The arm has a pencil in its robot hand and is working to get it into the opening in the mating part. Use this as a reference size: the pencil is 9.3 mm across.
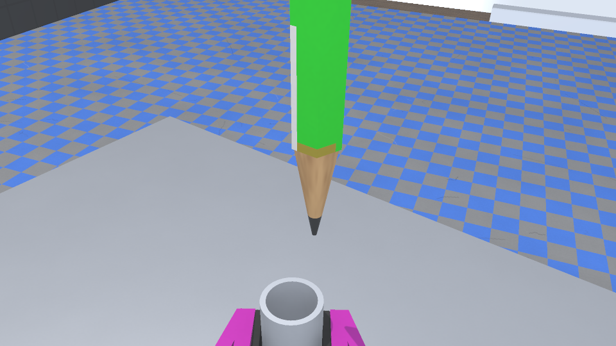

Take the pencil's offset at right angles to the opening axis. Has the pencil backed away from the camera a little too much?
Yes
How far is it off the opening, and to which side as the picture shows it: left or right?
4 mm to the right
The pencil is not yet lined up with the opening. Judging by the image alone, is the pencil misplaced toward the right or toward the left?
Toward the right
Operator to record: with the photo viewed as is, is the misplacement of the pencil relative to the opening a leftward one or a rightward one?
Rightward
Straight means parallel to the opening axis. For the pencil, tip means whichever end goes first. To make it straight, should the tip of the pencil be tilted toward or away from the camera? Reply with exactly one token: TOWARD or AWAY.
TOWARD
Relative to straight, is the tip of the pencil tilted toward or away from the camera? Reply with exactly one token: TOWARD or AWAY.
AWAY
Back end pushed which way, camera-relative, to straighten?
Away from the camera.
